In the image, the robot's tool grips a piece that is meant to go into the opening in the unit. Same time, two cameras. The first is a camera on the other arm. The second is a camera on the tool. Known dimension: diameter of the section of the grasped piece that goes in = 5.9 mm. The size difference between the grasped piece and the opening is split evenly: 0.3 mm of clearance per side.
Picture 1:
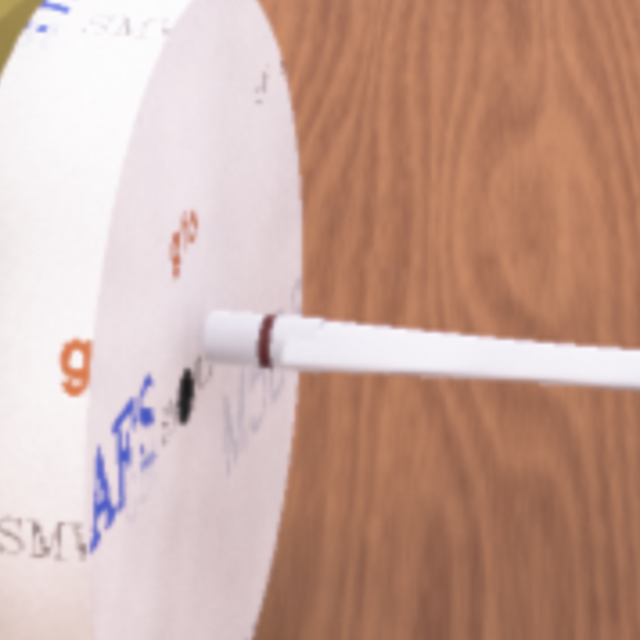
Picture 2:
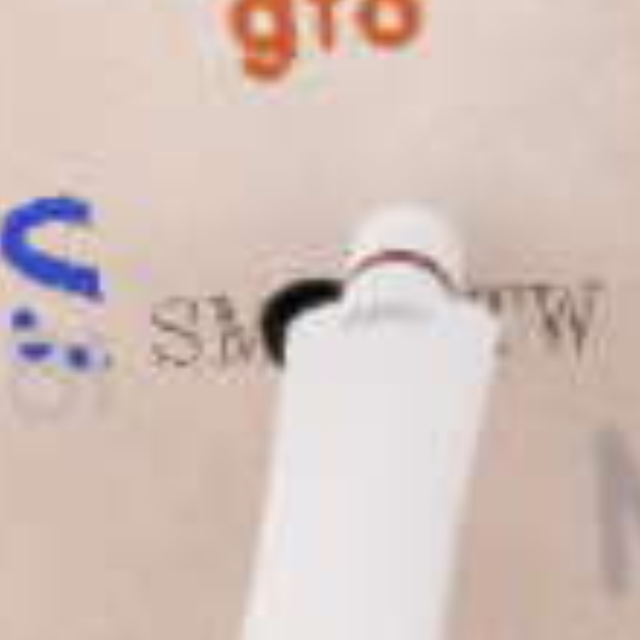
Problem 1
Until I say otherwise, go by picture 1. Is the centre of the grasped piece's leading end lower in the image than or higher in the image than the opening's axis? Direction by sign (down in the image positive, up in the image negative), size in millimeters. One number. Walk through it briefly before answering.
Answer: Leading end at (210, 337), opening at (185, 397)
Gap along the axis ≈ 1.5 mm
Pushed straight in, it lands at (197, 336)
Its miss has a component of 61.5 px up in the image
Scale that way ≈ 9.14 px/mm
Offset = 61.5 / 9.14 = 6.7 mm
So: -6.7
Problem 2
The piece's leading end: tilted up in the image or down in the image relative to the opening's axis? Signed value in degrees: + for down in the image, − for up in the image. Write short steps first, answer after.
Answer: Leading end at (210, 337)
30 mm back along its center line: (482, 358)
If it were straight, that would be at (482, 358)
The difference has a component of 0.0 px up in the image
At about 9.39 px/mm, that's 0.0 / 9.39 = 0.0 mm
Its back end leans asin(0.0 / 30) = 0° that way
So: 0
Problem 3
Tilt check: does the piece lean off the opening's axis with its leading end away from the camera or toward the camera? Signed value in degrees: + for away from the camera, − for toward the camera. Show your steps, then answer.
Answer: If it were straight, the piece would be seen about 75° from end-on
It's seen about 75° from end-on
Its back end leans 75 - 75 = 0°
So: 0
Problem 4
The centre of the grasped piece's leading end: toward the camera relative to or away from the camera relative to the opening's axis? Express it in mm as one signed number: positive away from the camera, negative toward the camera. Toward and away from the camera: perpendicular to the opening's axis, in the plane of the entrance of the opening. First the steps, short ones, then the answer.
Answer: Picture 1: leading end at (210, 337), opening at (185, 397)
Picture 2: leading end at (407, 255), opening at (319, 331)
Let g be the gap along the axis, d the offset away from picture 1's camera, and s the offset downward in picture 1
s ≈ -6.7 mm
In picture 1 it looks 2.1 mm out along the axis: 0.96 g + 0.26 d = 2.1
In picture 2 it looks 3.7 mm across the axis (right is positive): 0.99 d - 0.14 s = 3.7
Solving: g = 1.4 mm, d = 2.8 mm
So: 2.8
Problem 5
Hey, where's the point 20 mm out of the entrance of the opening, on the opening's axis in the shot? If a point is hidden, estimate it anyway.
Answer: (366, 412)
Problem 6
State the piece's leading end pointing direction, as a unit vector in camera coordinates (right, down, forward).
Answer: [-0.96, -0.09, 0.28]
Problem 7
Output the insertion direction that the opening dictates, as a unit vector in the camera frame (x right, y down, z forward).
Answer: [-0.96, -0.09, 0.28]
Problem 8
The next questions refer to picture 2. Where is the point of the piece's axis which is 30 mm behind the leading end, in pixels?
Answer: (359, 537)
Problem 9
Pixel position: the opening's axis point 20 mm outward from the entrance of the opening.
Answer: (277, 510)
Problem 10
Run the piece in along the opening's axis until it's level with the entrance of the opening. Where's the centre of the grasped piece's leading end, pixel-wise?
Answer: (409, 244)
